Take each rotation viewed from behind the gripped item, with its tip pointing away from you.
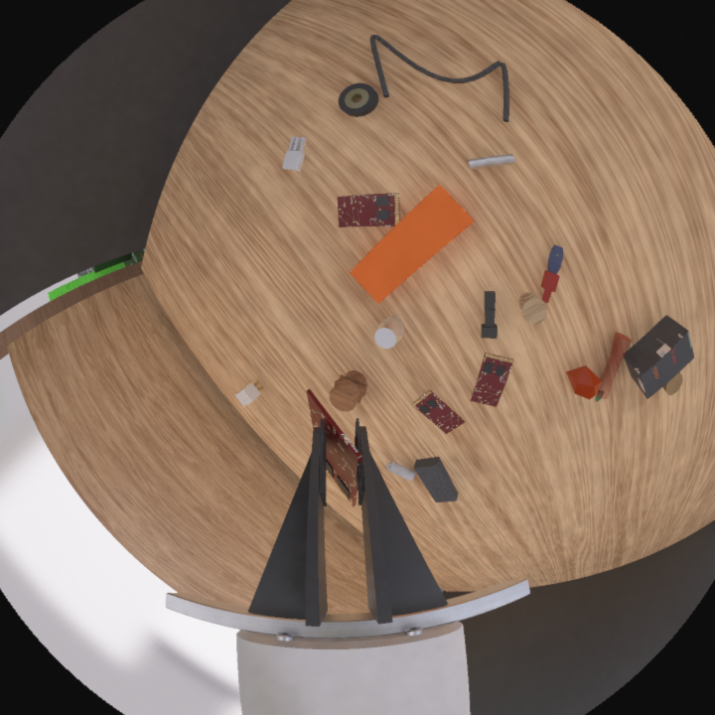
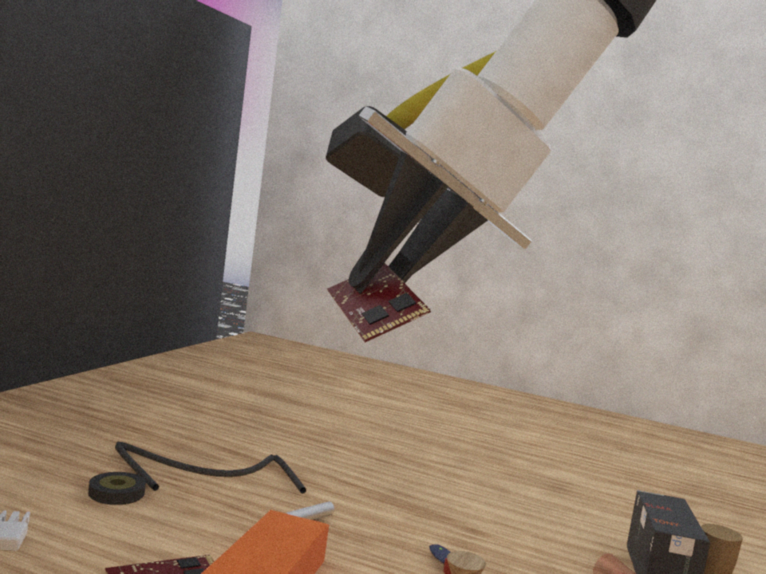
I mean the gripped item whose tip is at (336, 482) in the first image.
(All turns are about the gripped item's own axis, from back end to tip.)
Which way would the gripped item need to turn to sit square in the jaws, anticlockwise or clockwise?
Clockwise
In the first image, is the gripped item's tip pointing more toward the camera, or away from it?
Away
